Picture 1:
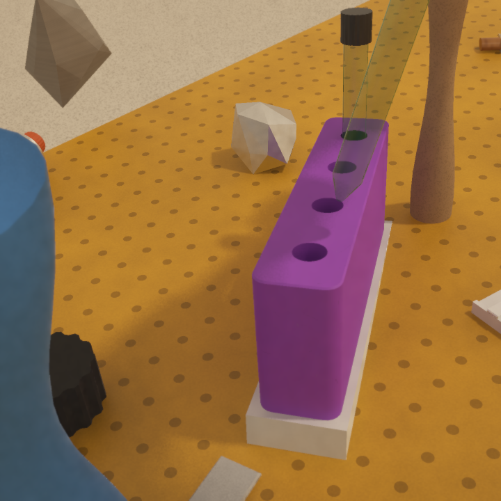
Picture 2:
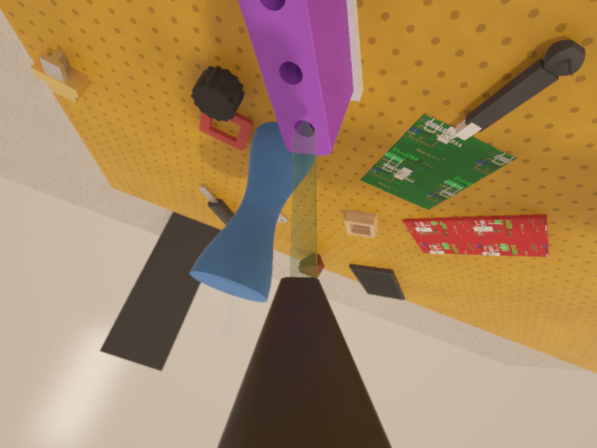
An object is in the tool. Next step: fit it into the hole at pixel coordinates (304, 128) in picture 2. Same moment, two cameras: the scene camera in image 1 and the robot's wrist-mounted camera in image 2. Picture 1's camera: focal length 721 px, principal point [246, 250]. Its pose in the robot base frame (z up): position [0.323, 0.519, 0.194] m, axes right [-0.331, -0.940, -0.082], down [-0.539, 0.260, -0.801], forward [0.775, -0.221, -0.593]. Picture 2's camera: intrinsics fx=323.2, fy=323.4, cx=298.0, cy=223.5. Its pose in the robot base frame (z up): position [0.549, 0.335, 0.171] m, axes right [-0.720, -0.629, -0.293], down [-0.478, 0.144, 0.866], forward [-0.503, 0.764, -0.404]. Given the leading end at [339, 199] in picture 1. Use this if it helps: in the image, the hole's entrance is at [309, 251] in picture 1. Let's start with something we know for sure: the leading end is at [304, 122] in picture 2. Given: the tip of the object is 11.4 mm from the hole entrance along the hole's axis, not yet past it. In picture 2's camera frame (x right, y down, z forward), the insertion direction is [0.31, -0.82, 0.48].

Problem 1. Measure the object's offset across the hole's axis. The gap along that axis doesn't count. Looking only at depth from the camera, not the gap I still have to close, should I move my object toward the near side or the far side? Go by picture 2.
Toward the far side.
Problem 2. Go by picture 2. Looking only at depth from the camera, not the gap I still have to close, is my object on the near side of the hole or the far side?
It's on the near side.
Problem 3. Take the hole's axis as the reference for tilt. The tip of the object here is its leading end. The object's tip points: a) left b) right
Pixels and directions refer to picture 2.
a
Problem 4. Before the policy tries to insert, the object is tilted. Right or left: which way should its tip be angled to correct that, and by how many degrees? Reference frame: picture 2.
Right, 17 degrees
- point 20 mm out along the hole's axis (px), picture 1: [308, 193]
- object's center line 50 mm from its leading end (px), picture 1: [391, 52]
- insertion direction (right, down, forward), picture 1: [0.06, 0.85, 0.52]
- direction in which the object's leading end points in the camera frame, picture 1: [-0.19, 0.74, 0.65]
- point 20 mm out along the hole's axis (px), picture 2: [291, 157]
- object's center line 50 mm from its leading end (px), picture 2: [304, 219]
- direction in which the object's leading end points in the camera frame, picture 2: [0.02, -0.88, 0.48]
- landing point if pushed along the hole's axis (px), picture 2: [312, 106]
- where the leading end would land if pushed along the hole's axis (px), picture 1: [339, 231]
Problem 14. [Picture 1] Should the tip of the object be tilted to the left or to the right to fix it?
The tip should be tilted to the right.
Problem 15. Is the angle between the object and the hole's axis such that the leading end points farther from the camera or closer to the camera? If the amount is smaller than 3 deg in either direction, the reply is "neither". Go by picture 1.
farther
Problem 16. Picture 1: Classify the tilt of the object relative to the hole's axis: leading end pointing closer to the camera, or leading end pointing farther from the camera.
farther
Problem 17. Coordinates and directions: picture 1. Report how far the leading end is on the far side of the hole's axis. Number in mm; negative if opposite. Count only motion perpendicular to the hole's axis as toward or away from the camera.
13
